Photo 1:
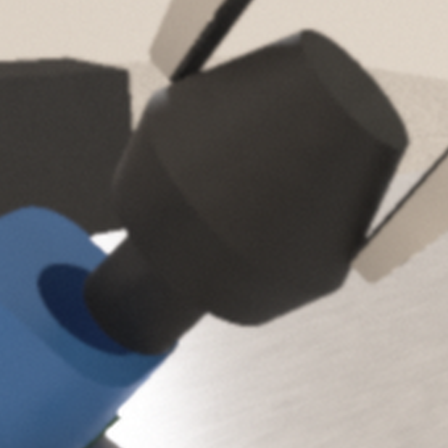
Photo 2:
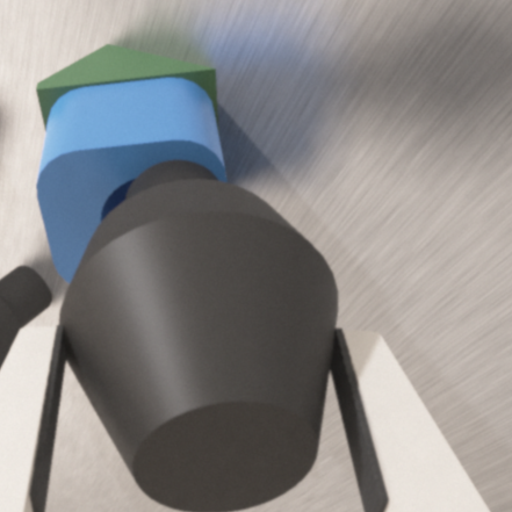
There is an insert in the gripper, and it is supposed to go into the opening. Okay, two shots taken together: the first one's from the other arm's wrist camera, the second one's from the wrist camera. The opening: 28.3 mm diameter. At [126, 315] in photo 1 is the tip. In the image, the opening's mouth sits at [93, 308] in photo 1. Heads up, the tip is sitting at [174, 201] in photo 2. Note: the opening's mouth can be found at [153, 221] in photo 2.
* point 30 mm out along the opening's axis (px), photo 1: [165, 223]
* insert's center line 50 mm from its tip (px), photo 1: [262, 182]
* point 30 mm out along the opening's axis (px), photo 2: [156, 296]
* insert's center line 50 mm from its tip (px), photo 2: [200, 337]
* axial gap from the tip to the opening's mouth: 1.1 mm
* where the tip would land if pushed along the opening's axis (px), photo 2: [173, 198]
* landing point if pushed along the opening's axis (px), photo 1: [124, 318]

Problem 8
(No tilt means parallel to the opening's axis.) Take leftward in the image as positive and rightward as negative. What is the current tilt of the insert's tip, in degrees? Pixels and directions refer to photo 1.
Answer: 4°

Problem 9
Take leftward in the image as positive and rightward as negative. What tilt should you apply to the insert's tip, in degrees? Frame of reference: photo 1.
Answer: -4°

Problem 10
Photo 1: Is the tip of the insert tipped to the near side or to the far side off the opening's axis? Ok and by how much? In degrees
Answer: far side, 1 degree

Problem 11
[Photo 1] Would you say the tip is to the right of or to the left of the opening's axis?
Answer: right

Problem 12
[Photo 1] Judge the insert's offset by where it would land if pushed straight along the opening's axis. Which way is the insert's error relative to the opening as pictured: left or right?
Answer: Right

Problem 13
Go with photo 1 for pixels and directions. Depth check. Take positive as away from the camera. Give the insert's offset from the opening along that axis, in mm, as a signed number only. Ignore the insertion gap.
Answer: +5.5

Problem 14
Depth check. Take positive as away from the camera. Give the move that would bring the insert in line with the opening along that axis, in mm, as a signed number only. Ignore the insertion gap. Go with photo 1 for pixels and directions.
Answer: -5.5
